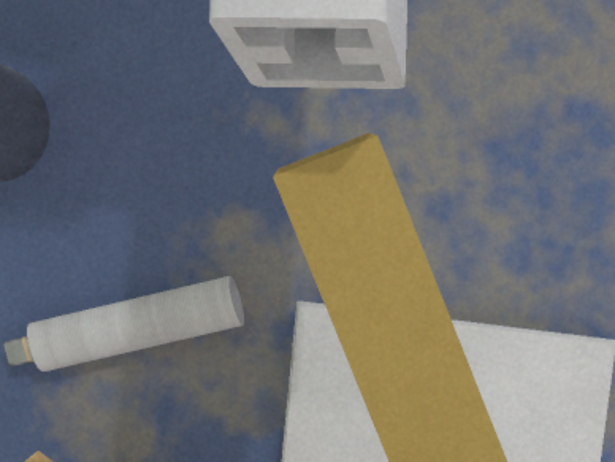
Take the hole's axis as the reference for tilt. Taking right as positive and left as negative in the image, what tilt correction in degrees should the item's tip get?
24°

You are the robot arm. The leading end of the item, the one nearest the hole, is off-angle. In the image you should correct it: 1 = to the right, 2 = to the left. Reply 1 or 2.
1

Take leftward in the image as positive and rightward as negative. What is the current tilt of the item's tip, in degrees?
24°

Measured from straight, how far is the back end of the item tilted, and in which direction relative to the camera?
4°, away from the camera

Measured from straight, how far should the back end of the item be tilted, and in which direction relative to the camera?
4°, toward the camera

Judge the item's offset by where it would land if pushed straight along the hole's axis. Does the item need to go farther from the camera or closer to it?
Closer to the camera, by 13 mm.

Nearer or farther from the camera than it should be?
farther

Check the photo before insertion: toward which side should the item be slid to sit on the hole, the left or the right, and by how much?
The left, 2 mm

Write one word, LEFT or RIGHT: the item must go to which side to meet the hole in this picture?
LEFT

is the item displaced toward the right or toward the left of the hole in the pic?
toward the right
